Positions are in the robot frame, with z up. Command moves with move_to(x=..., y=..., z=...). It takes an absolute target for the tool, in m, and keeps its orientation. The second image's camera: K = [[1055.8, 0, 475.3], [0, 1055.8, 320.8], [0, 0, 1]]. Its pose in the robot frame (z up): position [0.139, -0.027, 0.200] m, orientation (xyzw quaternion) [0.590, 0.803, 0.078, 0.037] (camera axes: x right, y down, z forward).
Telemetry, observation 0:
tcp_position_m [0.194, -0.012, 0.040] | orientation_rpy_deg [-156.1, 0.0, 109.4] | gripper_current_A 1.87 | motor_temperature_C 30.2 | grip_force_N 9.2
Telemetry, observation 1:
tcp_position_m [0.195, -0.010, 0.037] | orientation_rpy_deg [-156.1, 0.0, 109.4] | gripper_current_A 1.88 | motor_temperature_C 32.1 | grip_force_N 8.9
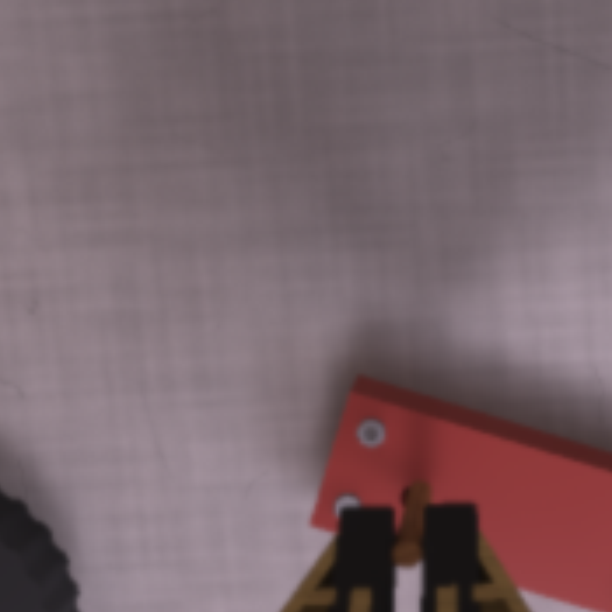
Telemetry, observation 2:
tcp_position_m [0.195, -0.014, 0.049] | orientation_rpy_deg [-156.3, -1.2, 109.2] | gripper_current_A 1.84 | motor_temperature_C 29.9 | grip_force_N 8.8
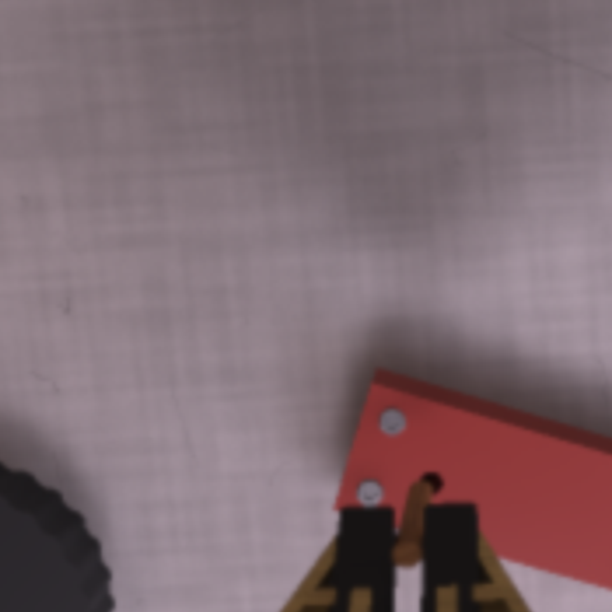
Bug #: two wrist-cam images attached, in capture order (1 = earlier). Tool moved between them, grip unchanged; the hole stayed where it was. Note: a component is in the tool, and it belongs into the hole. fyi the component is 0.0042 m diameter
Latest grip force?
8.8 N

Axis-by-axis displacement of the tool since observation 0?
[0.001, -0.002, 0.009]

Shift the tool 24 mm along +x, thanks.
move_to(x=0.219, y=-0.014, z=0.049)
